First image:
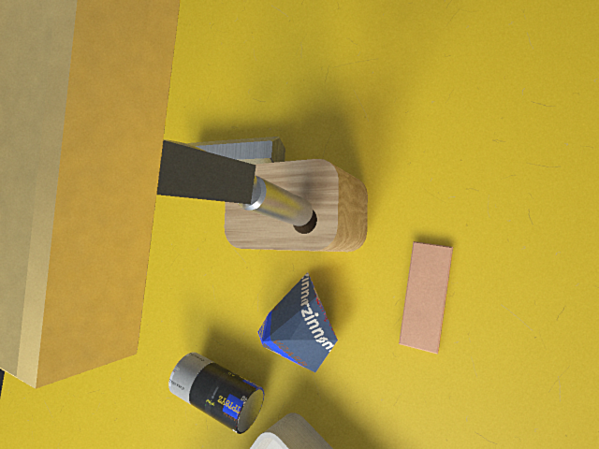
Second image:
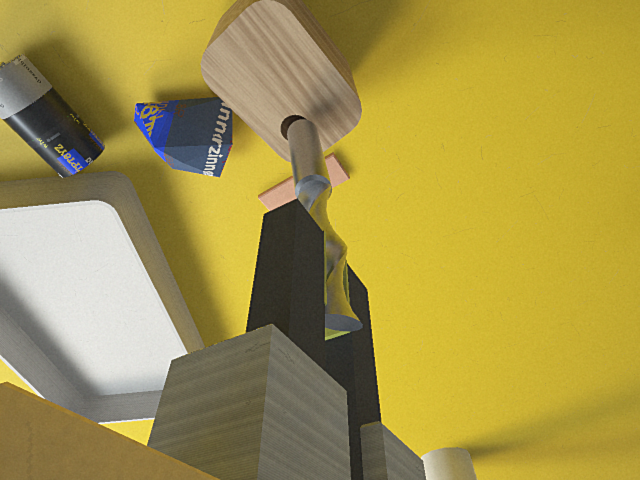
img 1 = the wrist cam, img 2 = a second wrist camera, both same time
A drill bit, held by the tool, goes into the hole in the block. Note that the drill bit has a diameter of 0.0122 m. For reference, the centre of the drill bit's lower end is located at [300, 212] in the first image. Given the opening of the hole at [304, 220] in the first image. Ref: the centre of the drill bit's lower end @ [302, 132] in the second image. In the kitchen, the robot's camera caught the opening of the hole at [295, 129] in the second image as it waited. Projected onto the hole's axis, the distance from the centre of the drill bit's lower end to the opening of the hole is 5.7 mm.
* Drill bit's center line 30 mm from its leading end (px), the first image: [267, 199]
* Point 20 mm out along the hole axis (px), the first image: [283, 215]
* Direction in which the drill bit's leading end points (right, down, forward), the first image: [0.41, 0.13, 0.90]
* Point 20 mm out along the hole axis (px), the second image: [296, 153]
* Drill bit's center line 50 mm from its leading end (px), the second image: [316, 205]
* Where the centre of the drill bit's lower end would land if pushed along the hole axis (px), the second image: [301, 126]
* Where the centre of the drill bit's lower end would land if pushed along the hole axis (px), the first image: [306, 213]

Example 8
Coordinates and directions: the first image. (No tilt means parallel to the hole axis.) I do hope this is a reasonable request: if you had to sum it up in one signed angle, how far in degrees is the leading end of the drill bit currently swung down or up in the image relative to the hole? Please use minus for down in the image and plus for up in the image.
-4°

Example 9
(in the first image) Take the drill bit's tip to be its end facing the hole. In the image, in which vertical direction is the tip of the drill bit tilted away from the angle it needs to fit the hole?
Down
